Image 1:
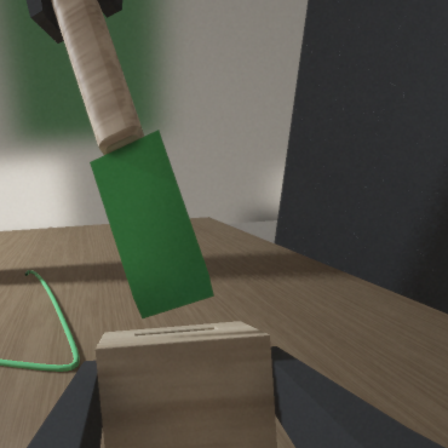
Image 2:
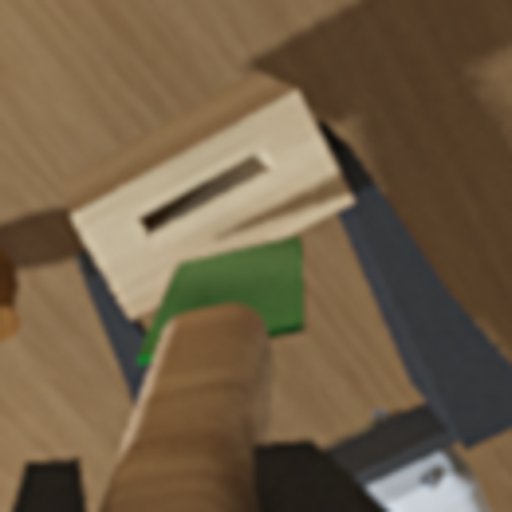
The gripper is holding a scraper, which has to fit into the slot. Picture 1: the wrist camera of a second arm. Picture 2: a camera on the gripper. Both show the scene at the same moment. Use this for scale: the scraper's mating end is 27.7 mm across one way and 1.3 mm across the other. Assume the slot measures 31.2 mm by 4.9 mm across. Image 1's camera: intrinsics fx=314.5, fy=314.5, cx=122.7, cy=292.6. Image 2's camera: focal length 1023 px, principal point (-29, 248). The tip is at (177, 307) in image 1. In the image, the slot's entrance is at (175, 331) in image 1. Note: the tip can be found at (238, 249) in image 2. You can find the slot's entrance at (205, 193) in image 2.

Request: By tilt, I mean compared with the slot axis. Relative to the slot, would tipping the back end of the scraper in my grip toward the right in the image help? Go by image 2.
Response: Yes
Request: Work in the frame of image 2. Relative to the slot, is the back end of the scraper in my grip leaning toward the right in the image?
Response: No
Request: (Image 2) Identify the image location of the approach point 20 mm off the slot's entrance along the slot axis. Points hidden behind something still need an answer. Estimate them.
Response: (222, 214)
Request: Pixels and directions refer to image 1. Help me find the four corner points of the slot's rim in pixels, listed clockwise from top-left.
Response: (135, 333), (214, 326), (217, 328), (135, 335)
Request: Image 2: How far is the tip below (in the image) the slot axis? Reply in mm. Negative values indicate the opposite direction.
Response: 10.2
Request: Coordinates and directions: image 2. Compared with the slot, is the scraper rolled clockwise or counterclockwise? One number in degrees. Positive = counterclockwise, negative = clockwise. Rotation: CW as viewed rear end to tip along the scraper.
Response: -12
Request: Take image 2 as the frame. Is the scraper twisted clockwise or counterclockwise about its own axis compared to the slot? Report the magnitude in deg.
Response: 12° clockwise
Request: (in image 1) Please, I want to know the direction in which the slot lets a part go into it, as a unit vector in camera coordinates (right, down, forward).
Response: [0.09, 0.99, 0.06]
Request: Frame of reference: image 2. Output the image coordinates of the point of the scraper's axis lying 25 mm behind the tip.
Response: (232, 281)
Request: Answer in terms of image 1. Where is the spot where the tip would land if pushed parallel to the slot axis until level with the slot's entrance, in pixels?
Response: (179, 337)
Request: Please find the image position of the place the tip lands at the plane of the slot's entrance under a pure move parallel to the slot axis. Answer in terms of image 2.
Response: (229, 237)
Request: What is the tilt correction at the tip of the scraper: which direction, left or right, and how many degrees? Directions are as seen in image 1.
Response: Left, 14°
